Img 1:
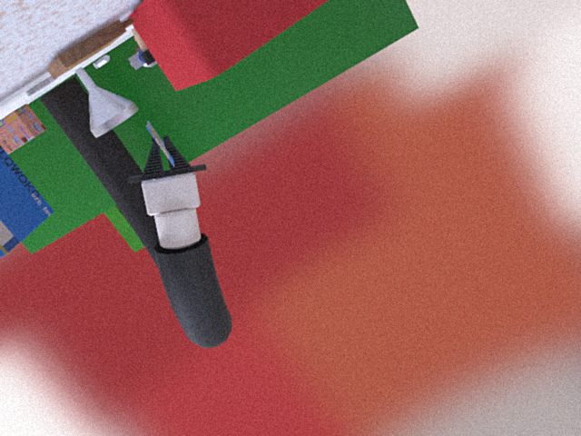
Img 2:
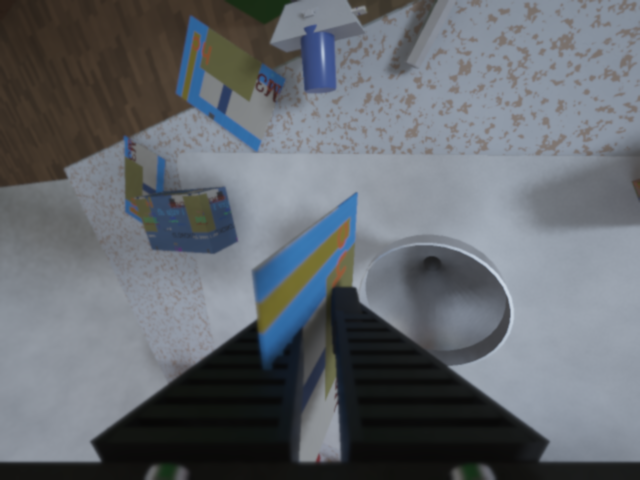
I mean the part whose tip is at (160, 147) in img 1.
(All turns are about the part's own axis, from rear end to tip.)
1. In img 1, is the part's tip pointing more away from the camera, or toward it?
Toward
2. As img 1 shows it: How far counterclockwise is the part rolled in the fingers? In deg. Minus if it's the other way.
+23.7
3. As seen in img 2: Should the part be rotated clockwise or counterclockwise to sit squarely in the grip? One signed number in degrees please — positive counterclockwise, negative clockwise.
+23.7
